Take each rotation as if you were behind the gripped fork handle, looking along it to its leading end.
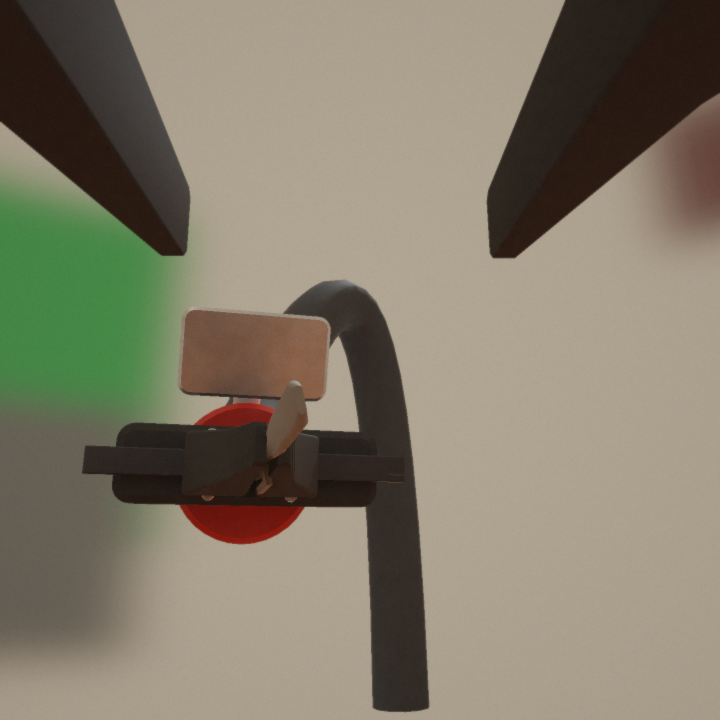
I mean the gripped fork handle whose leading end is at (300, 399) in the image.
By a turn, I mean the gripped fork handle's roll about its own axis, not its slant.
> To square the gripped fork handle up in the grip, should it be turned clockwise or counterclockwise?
Counterclockwise

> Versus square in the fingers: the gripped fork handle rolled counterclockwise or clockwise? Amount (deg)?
Clockwise, 13.4°

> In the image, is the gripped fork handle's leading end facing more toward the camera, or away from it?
Toward
